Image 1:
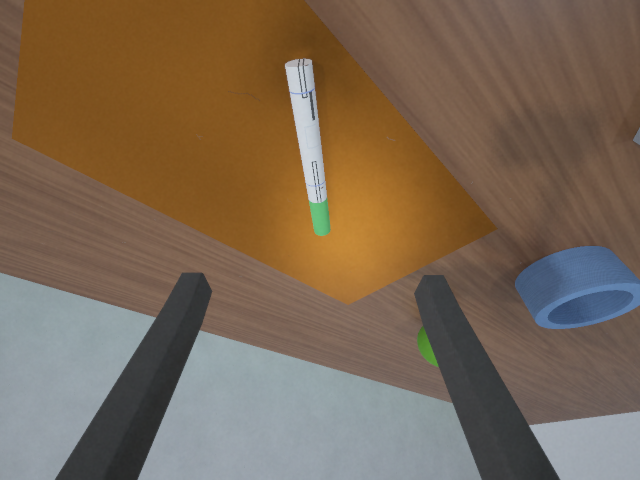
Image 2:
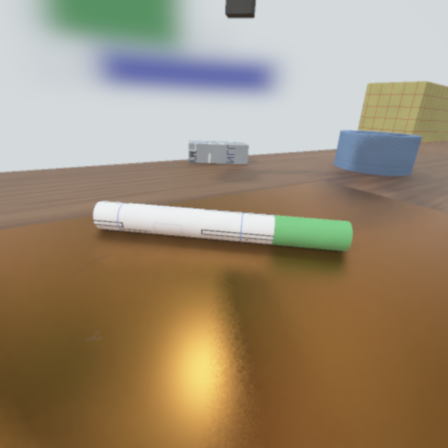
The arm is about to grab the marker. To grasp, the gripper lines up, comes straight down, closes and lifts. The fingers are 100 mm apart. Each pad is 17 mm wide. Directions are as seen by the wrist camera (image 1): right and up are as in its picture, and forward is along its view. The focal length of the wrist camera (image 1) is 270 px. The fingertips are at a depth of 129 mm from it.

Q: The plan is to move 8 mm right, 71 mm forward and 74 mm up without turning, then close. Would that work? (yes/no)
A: no

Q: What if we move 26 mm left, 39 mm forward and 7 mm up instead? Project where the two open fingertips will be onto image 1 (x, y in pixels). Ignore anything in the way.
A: (192, 261) and (354, 263)

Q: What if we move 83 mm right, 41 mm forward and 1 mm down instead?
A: (367, 273) and (525, 275)
